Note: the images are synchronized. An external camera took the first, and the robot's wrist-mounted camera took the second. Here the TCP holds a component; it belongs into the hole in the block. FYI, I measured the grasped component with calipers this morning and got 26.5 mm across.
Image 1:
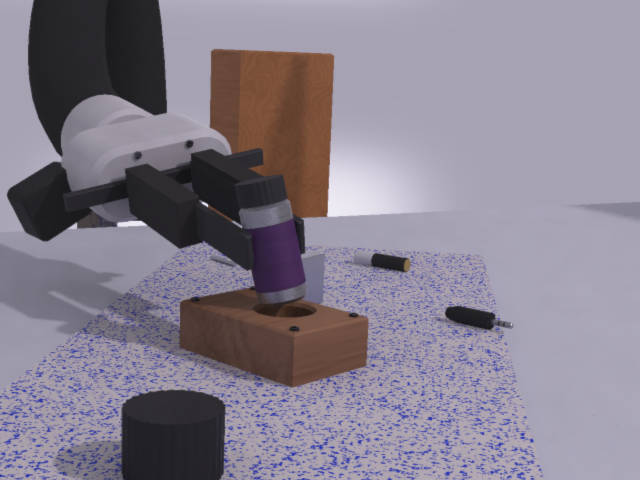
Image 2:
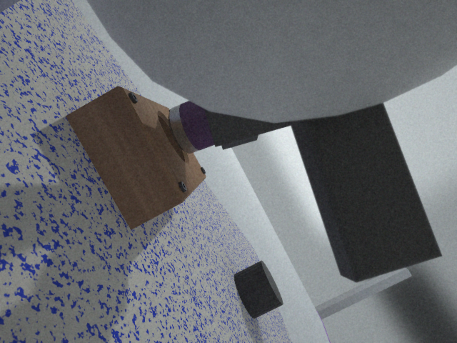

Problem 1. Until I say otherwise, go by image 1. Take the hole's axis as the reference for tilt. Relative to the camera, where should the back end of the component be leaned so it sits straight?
Toward the camera
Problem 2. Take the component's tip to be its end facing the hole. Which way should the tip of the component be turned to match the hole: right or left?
Left
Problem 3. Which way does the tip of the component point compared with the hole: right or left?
Right
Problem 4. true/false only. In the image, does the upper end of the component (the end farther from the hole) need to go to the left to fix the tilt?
false
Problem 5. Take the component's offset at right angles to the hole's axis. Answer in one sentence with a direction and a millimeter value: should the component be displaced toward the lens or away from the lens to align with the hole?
It should be displaced 2 mm toward the lens.
